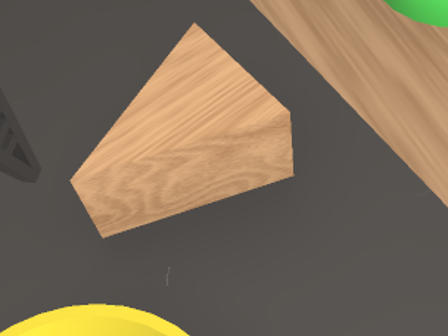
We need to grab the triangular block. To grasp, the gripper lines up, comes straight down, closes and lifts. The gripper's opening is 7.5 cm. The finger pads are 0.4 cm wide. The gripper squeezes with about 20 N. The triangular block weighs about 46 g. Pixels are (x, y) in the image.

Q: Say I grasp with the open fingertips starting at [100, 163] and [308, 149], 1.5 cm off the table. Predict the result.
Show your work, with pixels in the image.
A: Way in: clear.
The fingers overlap it by 2.7 cm from their tips.
Width at the pads: 5.9 cm
Once gripped, the pads press on it about 15° from head-on.
Weight: about 46 g
Center of mass: [195, 135], 1.1 cm horizontally from the middle of where it's gripped
The pads can hold that.
Answer: It's held firmly, and lifts cleanly.
